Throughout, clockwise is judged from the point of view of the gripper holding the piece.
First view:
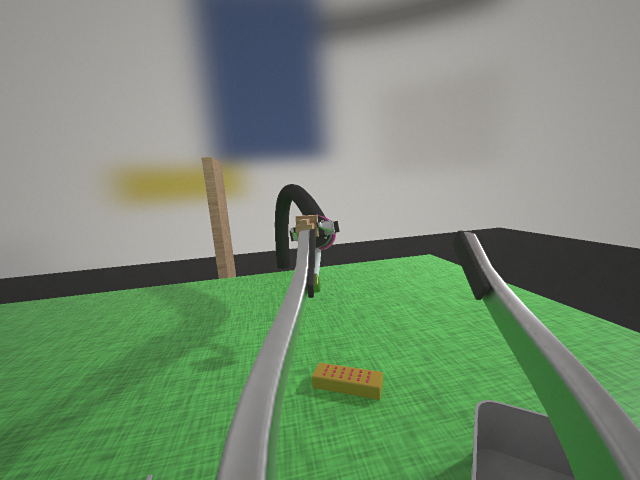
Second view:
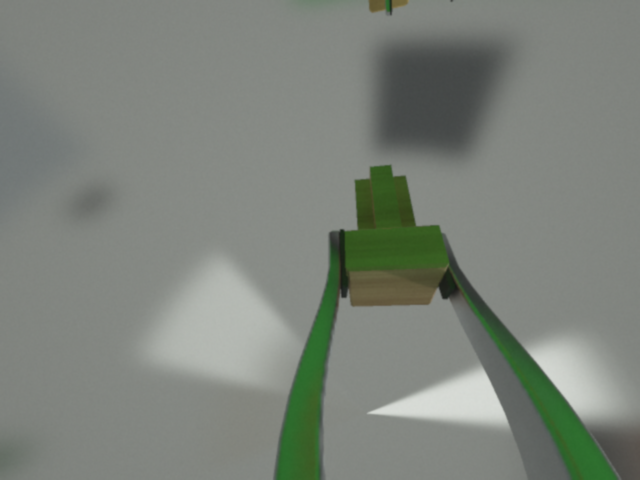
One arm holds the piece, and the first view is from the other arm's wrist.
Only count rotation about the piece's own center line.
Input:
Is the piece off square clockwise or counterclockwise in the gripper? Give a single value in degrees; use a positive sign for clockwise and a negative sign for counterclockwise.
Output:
-8

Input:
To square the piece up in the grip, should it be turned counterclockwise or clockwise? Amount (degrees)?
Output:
Clockwise, 8 deg
